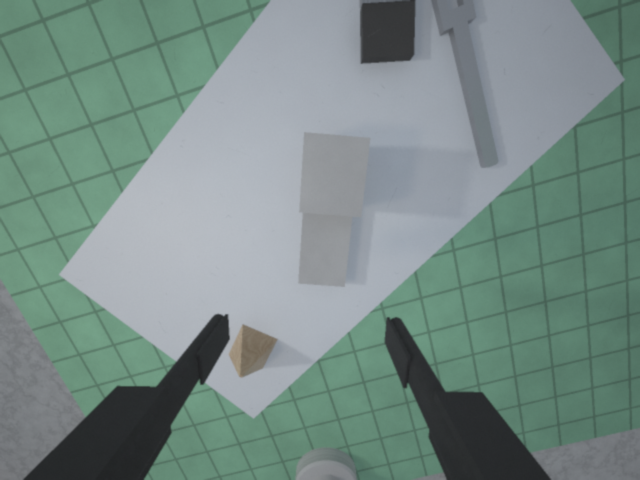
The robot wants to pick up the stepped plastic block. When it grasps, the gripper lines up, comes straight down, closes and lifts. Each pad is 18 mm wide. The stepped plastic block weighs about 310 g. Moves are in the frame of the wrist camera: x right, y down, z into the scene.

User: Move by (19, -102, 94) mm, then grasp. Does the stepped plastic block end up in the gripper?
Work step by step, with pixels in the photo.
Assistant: Open fingertips: (282, 192) and (379, 195)
Their height above the table: 35 mm
Way in: clear.
The fingers overlap it by 36 mm from their tips.
Width at the pads: 55 mm
Once gripped, the pads press on it head-on.
Weight: about 310 g
Center of mass: (329, 196), 3 mm horizontally from the middle of where it's gripped
The pads can hold that.
Answer: Yes

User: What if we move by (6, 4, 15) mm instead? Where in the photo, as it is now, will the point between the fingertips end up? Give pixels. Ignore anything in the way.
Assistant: (316, 325)

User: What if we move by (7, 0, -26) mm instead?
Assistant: (319, 345)
